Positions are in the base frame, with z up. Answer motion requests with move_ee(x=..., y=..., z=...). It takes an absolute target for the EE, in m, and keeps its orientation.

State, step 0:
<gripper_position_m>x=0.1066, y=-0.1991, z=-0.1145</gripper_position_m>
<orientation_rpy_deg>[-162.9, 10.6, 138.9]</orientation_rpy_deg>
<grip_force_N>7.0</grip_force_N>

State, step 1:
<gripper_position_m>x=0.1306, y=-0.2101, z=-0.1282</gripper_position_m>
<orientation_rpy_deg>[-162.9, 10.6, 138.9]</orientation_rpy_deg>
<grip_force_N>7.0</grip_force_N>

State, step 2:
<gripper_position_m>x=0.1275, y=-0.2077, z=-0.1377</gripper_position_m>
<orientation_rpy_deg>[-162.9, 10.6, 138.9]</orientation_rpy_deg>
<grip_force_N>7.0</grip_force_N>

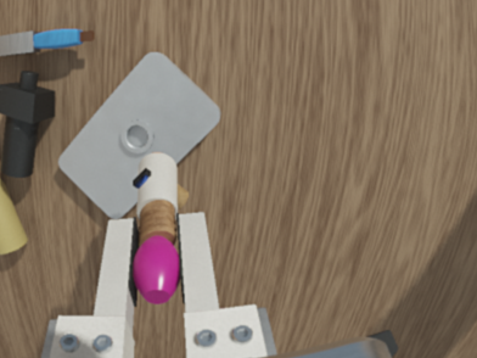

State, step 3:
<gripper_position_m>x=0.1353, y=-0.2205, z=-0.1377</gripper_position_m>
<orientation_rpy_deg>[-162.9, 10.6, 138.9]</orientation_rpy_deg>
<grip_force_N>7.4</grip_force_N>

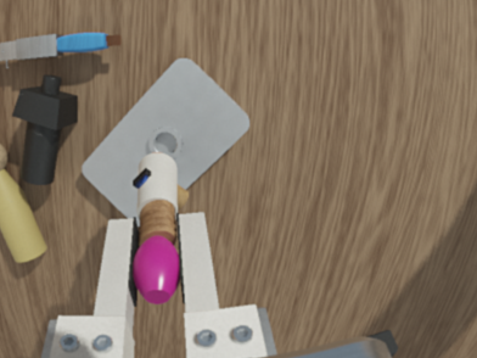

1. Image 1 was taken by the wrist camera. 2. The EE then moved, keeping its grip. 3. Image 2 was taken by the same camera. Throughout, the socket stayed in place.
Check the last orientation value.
[-162.9, 10.6, 138.9]

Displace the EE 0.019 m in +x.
move_ee(x=0.1543, y=-0.2205, z=-0.1377)
